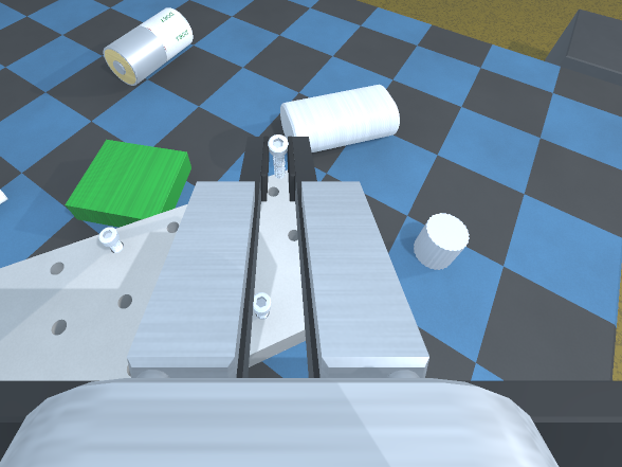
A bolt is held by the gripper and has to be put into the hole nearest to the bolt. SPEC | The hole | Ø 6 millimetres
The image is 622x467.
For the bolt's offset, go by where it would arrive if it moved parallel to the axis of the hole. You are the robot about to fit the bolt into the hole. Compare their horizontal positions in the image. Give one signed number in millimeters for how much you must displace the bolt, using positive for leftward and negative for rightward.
+3 mm

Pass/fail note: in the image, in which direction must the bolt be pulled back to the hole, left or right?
Left

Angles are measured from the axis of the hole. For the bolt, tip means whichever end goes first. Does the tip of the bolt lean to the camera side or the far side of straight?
It leans to the far side, by 14°.

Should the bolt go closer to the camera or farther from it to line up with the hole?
Farther

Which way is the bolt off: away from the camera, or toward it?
toward
